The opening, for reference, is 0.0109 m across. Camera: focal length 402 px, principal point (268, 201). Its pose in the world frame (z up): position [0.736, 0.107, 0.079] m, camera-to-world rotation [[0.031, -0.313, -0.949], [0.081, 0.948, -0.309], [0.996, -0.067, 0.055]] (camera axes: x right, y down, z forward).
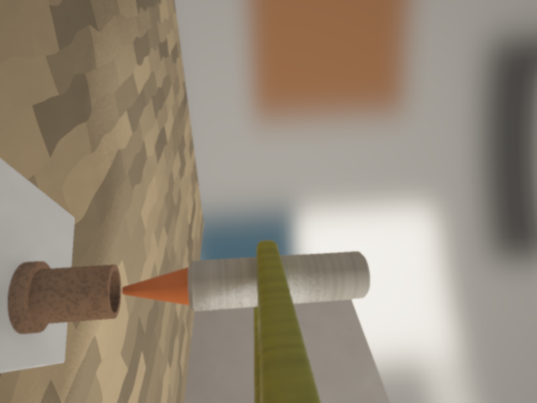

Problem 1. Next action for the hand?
It's lined up and straight, so push it straight in.
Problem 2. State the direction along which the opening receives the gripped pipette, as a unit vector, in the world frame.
[0.07, 0.00, -1.00]
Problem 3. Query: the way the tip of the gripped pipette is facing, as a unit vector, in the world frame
[0.07, 0.00, -1.00]
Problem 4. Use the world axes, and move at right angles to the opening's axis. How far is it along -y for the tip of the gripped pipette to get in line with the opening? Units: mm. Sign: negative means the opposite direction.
0.0
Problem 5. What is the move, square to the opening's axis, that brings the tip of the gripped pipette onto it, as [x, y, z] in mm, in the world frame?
[0.0, 0.0, 0.0]
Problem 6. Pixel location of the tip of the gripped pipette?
(123, 290)
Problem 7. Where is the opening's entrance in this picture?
(115, 291)
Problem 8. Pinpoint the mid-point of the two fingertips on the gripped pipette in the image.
(263, 262)
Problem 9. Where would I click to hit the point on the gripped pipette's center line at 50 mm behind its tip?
(311, 277)
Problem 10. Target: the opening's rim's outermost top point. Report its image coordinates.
(115, 270)
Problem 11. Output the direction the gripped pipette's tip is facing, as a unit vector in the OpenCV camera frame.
[-0.99, 0.04, -0.13]
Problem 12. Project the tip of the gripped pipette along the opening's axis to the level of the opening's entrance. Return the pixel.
(115, 291)
